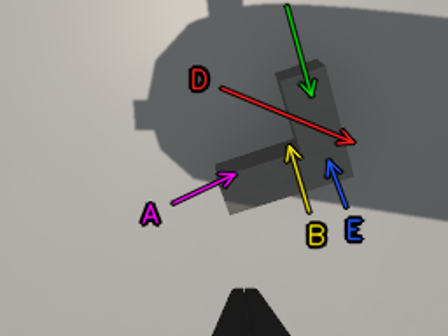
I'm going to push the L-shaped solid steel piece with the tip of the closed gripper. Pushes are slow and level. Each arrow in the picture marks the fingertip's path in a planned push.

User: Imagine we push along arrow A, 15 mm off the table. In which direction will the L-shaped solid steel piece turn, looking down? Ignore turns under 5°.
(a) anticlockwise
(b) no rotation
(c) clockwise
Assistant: b

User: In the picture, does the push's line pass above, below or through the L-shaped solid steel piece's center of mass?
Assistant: Through it

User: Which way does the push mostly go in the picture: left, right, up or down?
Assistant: right

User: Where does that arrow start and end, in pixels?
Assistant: From (173, 203) to (234, 174)
